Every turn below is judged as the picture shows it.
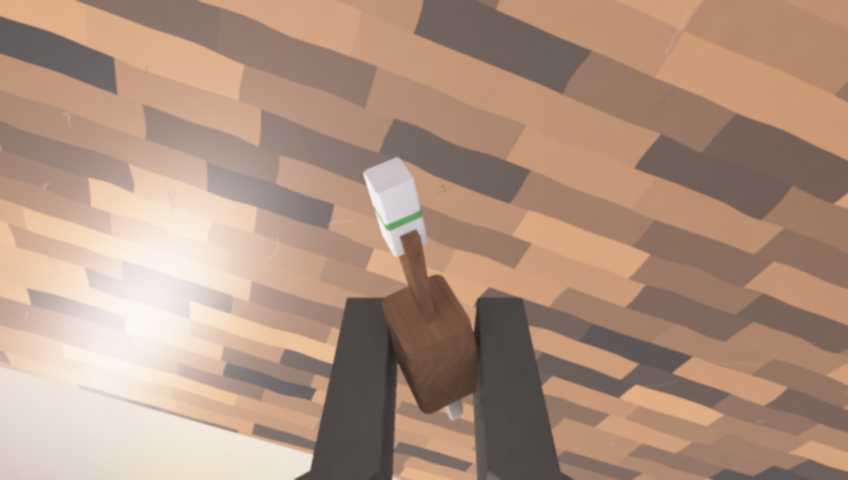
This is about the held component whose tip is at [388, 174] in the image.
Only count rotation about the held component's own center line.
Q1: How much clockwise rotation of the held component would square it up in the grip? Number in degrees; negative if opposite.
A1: +25.0
